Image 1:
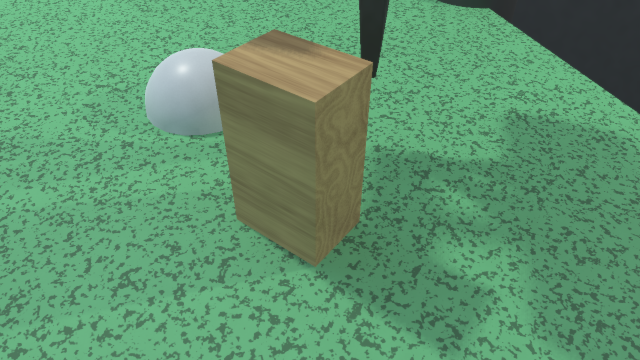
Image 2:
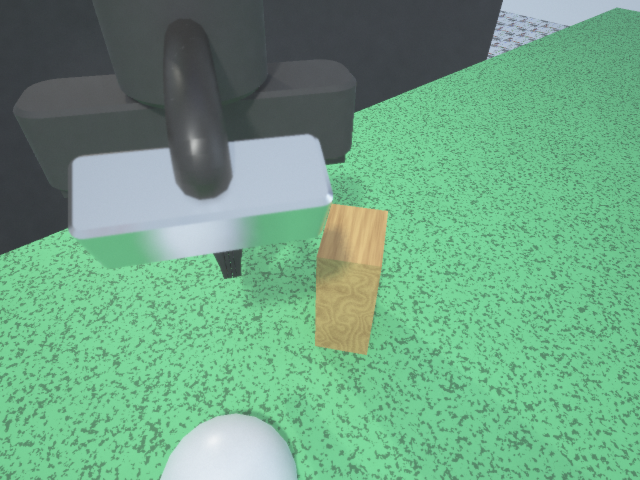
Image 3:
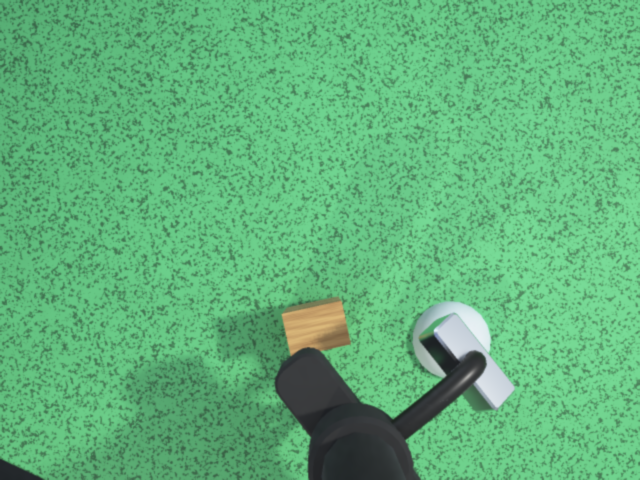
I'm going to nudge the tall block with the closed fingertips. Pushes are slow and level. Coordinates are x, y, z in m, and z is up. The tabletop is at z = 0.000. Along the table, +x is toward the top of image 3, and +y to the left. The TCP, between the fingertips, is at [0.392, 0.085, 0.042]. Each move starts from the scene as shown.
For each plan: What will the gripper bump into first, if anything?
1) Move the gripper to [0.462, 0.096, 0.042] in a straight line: The tall block
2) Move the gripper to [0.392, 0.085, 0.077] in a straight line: Nothing
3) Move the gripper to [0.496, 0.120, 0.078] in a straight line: The tall block
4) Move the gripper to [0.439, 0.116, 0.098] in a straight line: Nothing
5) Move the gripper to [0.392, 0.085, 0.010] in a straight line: Nothing
